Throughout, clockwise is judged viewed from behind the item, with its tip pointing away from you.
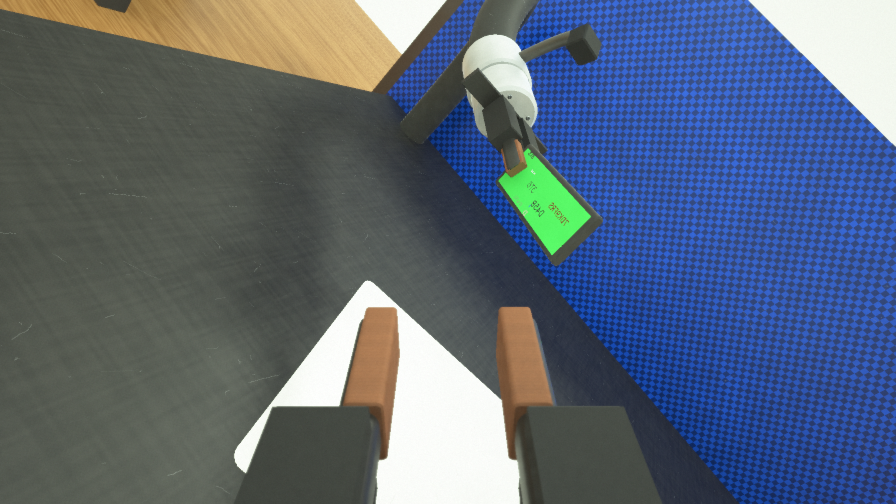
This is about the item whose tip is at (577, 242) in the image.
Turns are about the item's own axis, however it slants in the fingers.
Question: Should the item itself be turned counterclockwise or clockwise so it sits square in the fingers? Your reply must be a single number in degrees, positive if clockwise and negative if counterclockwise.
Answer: -7
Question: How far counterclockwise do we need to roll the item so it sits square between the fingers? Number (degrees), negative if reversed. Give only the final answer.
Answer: +7
